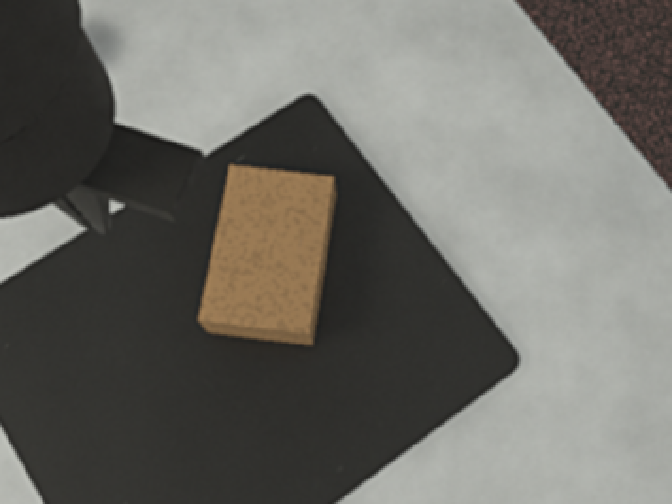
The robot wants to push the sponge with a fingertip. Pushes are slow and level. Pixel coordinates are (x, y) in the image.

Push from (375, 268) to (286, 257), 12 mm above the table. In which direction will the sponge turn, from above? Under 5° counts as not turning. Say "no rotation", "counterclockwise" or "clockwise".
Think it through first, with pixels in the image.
In the image, it goes mostly left.
The center of mass is at (270, 254).
The push's line passes through the center of mass.
Pushing left, through the center of mass, slides it with almost no turn.
Answer: no rotation
